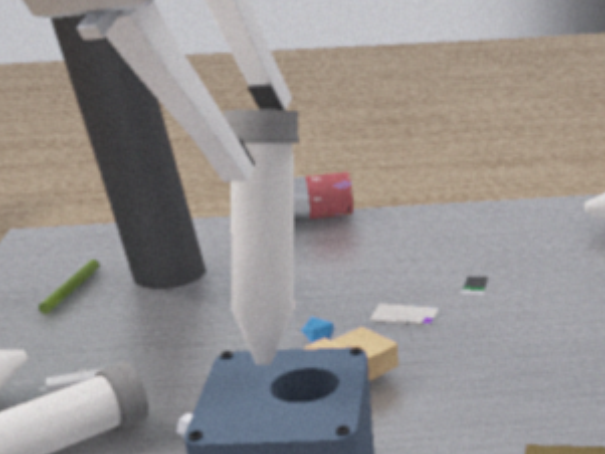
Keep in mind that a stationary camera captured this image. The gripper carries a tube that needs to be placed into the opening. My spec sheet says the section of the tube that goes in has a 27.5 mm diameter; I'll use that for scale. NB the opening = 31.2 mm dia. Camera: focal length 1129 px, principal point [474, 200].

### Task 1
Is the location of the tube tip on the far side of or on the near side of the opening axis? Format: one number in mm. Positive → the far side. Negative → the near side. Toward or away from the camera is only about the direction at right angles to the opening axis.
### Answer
9.5

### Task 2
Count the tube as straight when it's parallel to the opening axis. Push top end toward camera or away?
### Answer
toward

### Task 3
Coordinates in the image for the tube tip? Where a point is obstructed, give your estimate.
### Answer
[263, 363]

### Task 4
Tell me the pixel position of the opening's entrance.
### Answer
[304, 384]

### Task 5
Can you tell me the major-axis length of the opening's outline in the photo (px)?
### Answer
70 px

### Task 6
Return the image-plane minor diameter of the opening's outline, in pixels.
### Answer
34 px

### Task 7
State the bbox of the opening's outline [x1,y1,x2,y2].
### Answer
[270, 367, 339, 403]

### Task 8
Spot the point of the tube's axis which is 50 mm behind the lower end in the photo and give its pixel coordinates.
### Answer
[262, 254]

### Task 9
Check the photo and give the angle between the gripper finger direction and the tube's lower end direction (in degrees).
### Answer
43 degrees

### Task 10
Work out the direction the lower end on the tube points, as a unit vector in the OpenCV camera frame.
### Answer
[0.00, 1.00, 0.05]

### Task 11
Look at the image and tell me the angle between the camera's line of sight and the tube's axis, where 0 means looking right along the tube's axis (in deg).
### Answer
79 degrees

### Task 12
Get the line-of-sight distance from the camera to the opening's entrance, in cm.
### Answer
52.3 cm

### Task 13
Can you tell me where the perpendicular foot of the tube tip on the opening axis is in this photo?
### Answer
[303, 368]

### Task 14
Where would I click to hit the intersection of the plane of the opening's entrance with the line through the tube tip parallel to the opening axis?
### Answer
[265, 379]
